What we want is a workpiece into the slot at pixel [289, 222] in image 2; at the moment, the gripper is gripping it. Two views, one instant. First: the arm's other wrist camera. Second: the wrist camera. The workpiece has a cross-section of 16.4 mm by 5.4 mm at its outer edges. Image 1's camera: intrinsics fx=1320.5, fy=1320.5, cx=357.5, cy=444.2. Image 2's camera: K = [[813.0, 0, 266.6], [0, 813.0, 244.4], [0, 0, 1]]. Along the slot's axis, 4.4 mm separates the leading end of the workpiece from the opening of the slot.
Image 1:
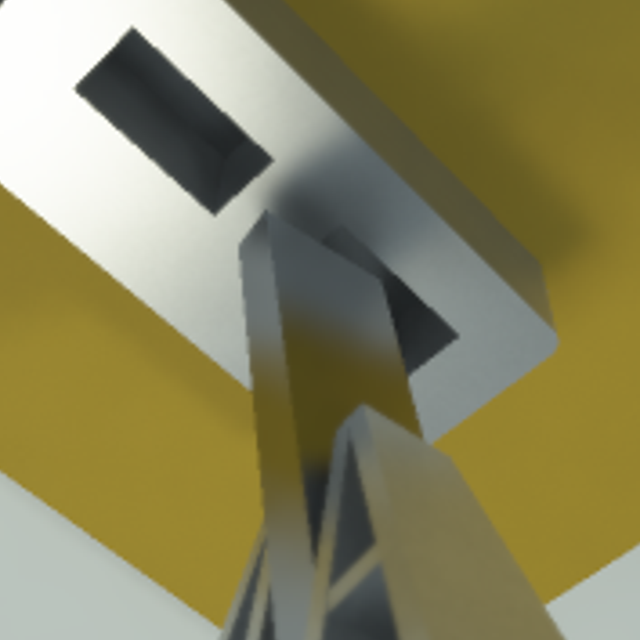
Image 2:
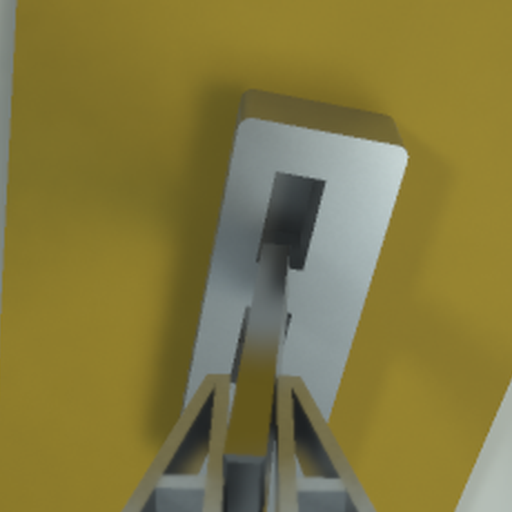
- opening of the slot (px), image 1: (371, 306)
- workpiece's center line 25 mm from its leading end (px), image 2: (266, 340)
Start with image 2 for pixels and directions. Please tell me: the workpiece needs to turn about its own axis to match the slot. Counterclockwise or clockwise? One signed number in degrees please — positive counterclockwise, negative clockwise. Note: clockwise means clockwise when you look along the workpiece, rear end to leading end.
-10
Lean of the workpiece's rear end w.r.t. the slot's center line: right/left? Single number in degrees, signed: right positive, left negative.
-4
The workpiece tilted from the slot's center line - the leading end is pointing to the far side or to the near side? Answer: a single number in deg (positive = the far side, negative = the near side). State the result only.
6
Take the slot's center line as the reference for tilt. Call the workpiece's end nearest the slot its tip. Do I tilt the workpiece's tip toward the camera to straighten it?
Yes.
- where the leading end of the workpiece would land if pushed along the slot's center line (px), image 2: (275, 268)
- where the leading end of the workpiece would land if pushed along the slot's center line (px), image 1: (311, 242)
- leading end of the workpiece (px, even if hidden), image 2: (275, 279)
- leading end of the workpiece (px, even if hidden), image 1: (310, 260)
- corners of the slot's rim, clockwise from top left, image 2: (275, 171), (326, 180), (303, 271), (255, 262)
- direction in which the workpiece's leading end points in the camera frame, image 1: [-0.12, -0.59, 0.80]
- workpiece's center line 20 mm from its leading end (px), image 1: (327, 352)
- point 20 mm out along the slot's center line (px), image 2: (292, 272)
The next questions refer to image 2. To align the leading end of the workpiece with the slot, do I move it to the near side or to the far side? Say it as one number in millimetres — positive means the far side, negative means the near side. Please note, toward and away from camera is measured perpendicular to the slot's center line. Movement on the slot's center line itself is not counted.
-10.7
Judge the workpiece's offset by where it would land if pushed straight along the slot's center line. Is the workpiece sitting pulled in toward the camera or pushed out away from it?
Pushed out away from the camera, 10.7 mm.
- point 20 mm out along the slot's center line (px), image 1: (373, 399)
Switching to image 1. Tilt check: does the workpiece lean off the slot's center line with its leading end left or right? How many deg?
7 degrees left
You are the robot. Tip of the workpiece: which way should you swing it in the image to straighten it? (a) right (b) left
a
